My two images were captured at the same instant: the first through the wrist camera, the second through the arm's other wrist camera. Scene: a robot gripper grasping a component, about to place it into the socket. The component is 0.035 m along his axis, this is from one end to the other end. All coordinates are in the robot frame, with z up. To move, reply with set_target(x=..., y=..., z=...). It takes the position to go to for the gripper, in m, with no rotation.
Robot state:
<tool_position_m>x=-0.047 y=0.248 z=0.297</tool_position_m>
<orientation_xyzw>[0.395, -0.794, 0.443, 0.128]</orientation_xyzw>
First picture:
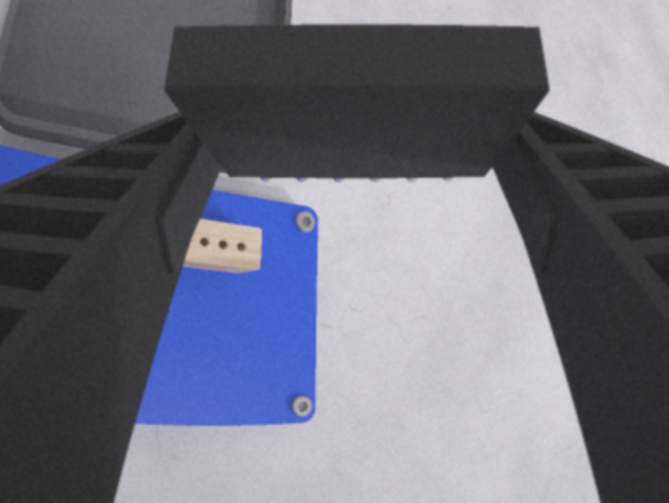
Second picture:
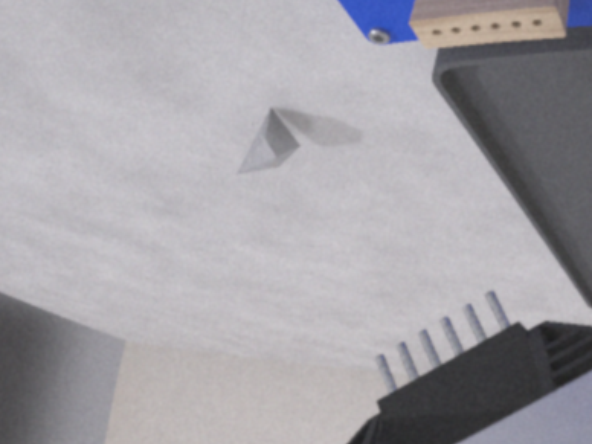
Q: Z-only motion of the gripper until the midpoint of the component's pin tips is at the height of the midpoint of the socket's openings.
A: set_target(x=-0.047, y=0.248, z=0.224)
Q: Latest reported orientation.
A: [0.395, -0.794, 0.443, 0.128]
